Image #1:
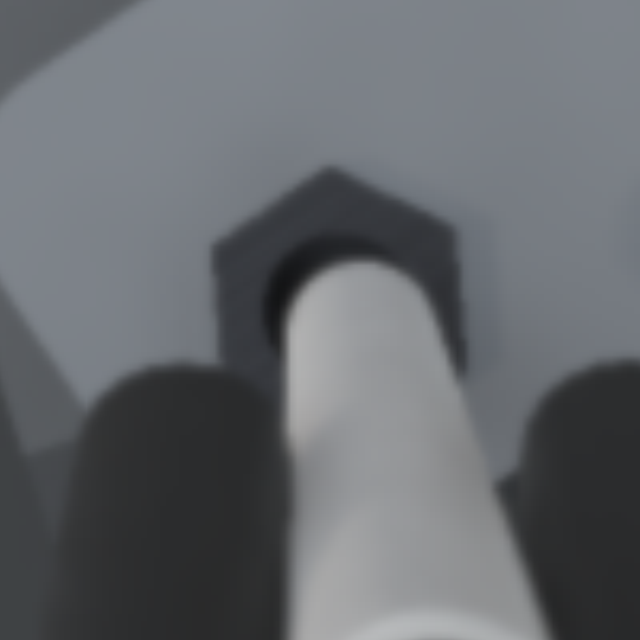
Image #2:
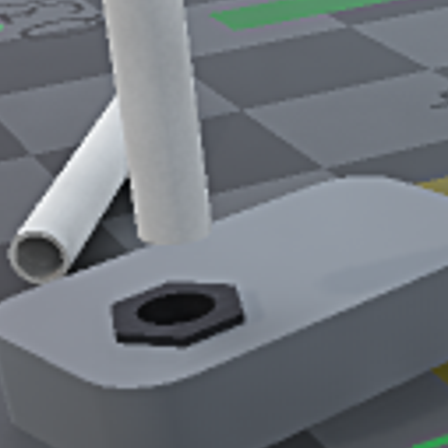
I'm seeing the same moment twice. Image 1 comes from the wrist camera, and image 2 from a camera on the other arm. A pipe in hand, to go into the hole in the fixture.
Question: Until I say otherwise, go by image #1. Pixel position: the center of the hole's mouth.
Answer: [338, 310]

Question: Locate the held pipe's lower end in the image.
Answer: [361, 336]

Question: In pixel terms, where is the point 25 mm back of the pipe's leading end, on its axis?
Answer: [374, 409]

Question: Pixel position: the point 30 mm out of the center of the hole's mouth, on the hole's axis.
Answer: [327, 390]

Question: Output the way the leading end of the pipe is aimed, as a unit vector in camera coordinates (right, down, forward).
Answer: [-0.02, 0.03, 1.00]

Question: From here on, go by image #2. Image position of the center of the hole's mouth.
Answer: [176, 308]

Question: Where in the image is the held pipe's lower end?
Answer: [175, 231]

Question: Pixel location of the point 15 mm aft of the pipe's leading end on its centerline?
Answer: [161, 128]

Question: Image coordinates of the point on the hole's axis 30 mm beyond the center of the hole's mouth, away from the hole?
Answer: [137, 107]

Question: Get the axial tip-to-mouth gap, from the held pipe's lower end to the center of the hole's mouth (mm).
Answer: 12

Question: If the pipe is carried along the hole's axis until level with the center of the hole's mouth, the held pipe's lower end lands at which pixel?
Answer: [189, 306]

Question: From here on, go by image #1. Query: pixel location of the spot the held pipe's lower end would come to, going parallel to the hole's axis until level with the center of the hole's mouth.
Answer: [364, 308]

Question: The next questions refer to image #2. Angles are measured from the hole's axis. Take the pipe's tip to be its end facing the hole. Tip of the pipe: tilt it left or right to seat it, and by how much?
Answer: Right by 3°

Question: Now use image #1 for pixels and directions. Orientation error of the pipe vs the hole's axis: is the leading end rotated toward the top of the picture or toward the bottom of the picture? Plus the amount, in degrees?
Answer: 0 degrees
